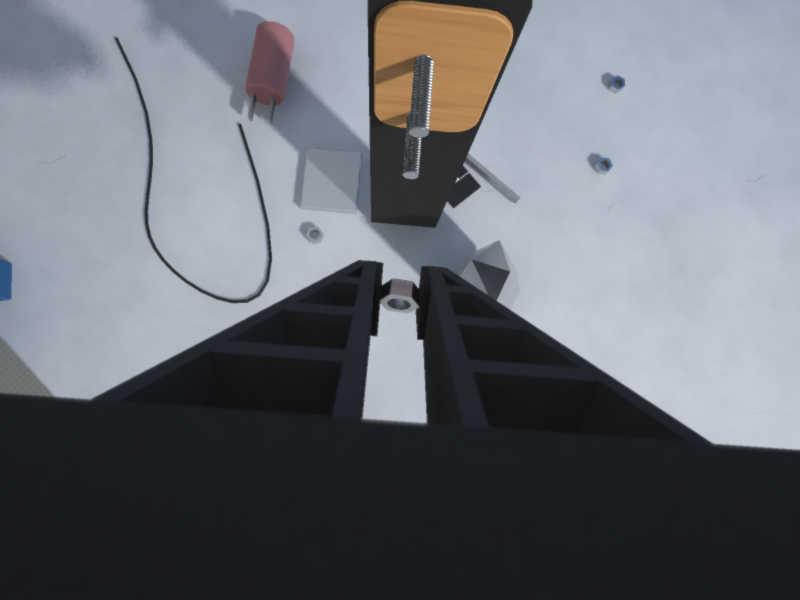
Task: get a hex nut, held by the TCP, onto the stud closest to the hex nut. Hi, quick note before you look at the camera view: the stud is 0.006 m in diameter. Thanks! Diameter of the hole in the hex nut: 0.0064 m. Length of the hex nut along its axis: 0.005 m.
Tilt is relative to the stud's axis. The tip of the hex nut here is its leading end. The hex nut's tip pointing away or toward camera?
away

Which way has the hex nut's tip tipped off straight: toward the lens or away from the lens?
Away from the lens, by 19°.

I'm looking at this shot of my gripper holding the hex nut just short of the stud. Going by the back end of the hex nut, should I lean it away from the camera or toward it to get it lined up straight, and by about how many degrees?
Away from the camera, 19°

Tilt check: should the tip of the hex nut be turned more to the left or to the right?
left

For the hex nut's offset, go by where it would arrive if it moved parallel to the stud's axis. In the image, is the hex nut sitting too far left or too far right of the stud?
Left

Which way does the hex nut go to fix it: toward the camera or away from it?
Away from the camera, 3 mm.

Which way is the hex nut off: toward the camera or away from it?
Toward the camera, 3 mm.
